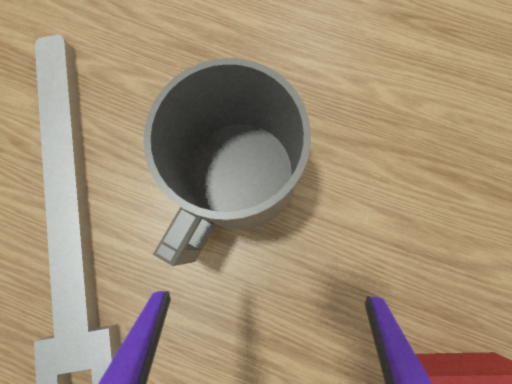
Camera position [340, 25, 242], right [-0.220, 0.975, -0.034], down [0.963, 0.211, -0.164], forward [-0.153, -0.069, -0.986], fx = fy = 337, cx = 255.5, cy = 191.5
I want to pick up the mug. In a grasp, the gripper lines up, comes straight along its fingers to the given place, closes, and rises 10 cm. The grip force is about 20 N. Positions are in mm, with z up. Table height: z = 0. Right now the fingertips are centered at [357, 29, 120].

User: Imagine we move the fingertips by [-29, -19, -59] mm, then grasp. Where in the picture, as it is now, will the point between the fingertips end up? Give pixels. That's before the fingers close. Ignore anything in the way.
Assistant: [244, 218]

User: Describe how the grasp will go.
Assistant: A finger hits the mug on the way in.

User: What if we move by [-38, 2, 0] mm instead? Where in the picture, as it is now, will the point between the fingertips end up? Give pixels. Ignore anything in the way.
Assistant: [294, 192]

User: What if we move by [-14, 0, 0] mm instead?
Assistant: [275, 257]
